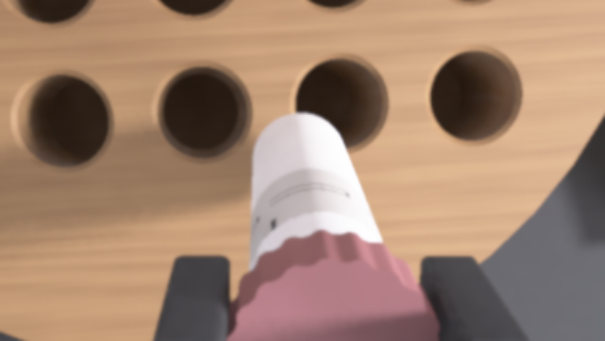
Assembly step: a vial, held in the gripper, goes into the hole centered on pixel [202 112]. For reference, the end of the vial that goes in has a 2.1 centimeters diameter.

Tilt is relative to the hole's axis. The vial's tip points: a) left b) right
b
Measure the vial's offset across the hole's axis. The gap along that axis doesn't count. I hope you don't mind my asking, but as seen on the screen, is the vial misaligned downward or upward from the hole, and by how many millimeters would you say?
Downward, 10.3 mm
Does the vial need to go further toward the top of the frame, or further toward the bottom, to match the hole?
Further toward the top
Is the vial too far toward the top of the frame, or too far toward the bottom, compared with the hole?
Too far toward the bottom
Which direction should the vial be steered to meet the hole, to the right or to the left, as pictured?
It should be steered to the left.
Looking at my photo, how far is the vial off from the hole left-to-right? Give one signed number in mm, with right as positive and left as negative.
+21.8 mm
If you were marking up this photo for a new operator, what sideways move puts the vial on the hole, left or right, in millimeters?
Left, 21.8 mm
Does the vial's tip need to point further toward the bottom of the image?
Yes
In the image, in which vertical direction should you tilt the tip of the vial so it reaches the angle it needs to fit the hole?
Down
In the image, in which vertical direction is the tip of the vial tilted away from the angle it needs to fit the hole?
Up
